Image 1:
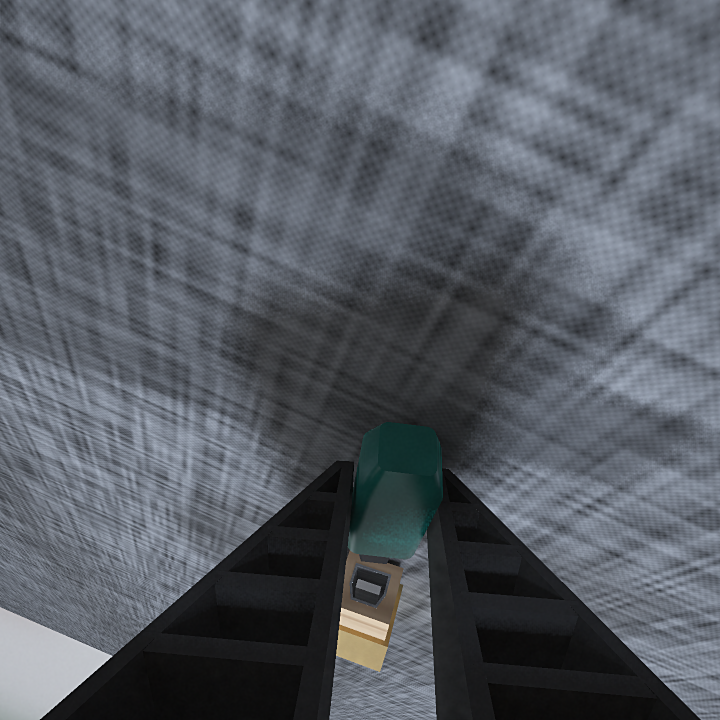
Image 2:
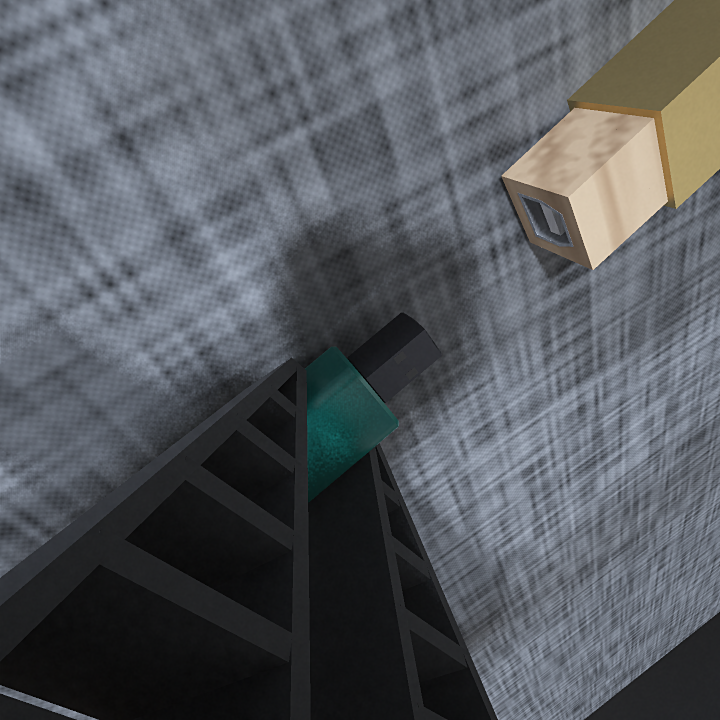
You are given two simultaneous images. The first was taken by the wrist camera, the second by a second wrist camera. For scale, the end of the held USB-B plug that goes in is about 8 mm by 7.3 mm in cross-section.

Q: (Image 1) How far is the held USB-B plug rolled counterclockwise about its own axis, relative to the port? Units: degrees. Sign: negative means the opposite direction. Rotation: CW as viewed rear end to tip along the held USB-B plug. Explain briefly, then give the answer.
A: Across its tip, its midline runs from (356, 544) to (392, 548)
Matched to the port, that would run from (357, 540) to (391, 552)
So it's rolled about 13° counterclockwise
Answer: 13
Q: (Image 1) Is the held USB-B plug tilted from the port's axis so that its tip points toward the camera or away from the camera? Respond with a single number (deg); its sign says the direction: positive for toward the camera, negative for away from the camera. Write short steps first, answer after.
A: Tip at (374, 546)
30 mm back along its center line: (395, 484)
If it were straight, that would be at (384, 479)
The difference has a component of 2.3 px toward the camera
At about 5.13 px/mm, that's 2.3 / 5.13 = 0.4 mm
Its rear end leans asin(0.4 / 30) = 1° that way, so its tip points away from the camera
Answer: -1
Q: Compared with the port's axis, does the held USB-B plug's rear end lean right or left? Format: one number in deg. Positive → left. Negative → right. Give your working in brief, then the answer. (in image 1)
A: Tip at (374, 546)
30 mm back along its center line: (395, 484)
If it were straight, that would be at (384, 479)
The difference has a component of 11.8 px right
At about 5.72 px/mm, that's 11.8 / 5.72 = 2.1 mm
Its rear end leans asin(2.1 / 30) = 4° that way, so its tip points left
Answer: -4
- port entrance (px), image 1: (368, 585)
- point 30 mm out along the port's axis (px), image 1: (375, 539)
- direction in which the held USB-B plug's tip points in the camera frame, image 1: [-0.10, 0.65, 0.76]
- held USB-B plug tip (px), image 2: (424, 335)
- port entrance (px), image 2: (546, 222)
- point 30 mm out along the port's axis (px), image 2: (408, 350)
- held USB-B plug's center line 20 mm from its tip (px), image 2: (328, 415)
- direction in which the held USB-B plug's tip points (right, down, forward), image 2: [0.77, -0.64, 0.03]
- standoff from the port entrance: 26.5 mm
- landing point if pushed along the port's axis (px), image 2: (546, 222)
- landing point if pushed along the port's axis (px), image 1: (368, 585)
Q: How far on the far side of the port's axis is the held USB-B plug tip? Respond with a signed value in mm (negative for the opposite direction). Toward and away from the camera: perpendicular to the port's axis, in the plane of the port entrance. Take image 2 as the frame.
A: 0.0
